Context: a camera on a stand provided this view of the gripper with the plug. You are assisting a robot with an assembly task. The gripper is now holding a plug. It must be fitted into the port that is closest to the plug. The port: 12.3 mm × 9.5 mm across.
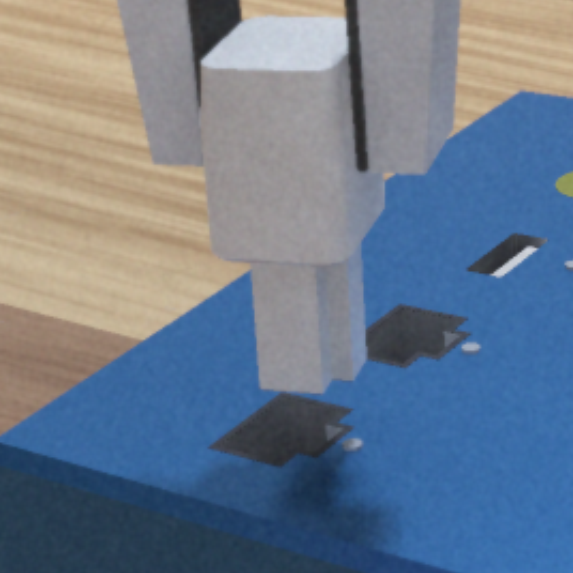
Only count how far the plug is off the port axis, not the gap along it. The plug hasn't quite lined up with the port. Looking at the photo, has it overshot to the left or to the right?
It has overshot to the right.
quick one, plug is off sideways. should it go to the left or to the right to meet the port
to the left
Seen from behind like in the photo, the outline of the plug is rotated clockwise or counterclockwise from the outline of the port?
counterclockwise
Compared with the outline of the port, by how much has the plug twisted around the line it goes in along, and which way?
Anticlockwise, 15.7°.
